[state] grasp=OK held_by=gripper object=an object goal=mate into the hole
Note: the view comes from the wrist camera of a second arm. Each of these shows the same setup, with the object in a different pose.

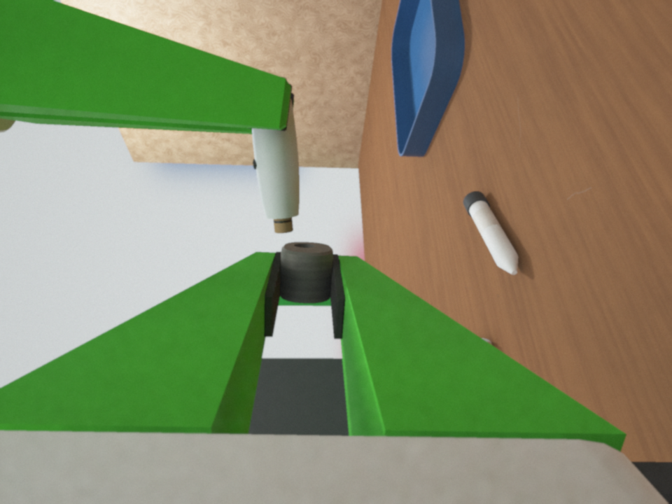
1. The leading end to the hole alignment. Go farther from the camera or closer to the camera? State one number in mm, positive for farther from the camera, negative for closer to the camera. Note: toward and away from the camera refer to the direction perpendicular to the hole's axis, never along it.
2.8
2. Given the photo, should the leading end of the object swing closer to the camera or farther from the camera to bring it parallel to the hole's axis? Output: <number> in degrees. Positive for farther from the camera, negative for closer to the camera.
-1
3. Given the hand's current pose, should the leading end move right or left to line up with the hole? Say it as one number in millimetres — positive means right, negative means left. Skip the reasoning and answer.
6.8
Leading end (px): [283, 231]
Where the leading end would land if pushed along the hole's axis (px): [283, 246]
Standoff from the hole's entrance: 4.8 mm

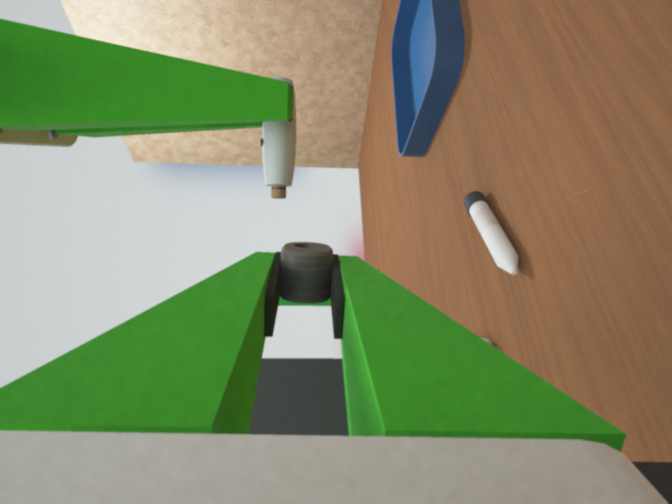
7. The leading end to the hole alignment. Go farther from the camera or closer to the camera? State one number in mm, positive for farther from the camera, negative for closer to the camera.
-33.5
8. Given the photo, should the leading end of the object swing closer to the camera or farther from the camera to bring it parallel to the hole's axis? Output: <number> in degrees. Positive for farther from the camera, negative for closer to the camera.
10
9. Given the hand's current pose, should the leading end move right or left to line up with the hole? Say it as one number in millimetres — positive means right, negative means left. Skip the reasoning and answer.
9.8
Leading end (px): [278, 198]
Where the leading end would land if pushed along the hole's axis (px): [277, 228]
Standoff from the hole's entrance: 12.0 mm

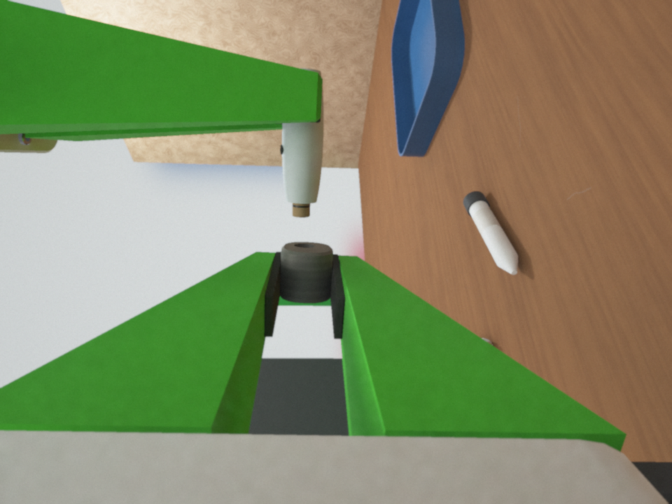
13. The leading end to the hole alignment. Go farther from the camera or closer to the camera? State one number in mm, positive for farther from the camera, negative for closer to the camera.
-5.7
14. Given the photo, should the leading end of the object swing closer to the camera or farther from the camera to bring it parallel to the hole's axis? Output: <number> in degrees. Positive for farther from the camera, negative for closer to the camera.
-3
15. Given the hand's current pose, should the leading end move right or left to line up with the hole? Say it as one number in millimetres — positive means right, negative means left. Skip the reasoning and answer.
1.5
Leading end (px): [301, 216]
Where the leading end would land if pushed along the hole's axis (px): [299, 242]
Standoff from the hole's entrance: 8.9 mm

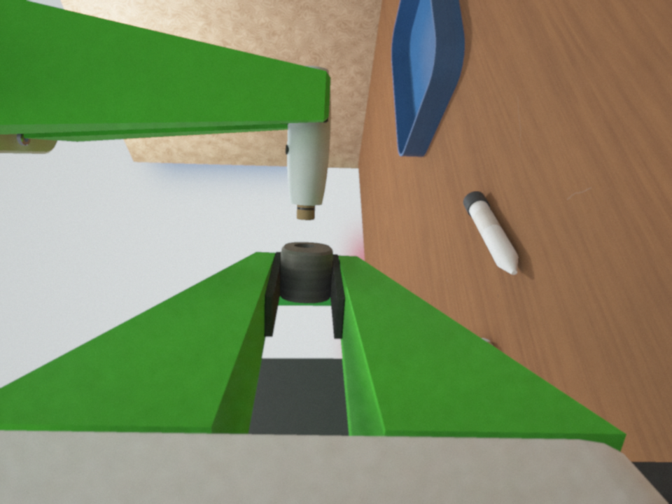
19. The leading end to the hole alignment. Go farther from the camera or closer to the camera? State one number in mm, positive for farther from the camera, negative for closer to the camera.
0.0
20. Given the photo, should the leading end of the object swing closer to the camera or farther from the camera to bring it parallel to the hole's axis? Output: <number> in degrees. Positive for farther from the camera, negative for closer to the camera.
0
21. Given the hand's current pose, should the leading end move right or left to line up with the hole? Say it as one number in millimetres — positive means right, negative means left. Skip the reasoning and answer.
0.0
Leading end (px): [305, 219]
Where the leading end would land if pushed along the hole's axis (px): [304, 245]
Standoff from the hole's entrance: 8.8 mm

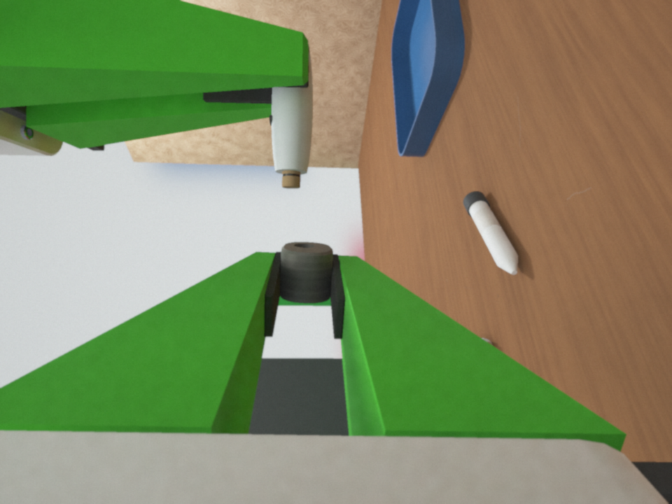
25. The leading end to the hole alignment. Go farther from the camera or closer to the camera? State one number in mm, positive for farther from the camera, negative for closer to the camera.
-2.1
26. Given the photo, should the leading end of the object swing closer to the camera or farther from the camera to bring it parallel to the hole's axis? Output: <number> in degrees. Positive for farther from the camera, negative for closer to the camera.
12
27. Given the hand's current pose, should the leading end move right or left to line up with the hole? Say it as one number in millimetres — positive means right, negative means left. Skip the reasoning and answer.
5.1
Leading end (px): [291, 187]
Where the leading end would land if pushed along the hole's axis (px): [289, 243]
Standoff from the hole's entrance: 18.6 mm
